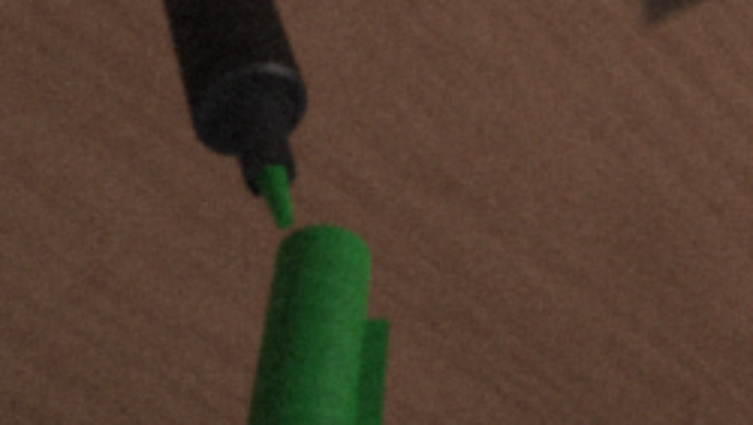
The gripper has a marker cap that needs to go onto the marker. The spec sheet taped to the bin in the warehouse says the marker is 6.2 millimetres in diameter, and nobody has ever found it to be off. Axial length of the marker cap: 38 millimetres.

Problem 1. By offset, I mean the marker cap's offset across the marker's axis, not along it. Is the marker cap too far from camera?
Yes

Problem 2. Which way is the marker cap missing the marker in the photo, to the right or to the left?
It's missing it to the right.

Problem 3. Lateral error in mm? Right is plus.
3 mm

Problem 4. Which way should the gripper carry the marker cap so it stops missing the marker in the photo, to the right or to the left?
It should carry it to the left.

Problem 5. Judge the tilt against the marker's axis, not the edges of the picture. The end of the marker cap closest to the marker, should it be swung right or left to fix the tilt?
It should be swung left.

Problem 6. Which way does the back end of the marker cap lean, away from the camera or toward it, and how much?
Toward the camera, 4 degrees.

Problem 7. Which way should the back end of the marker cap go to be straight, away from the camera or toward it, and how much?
Away from the camera, 4 degrees.
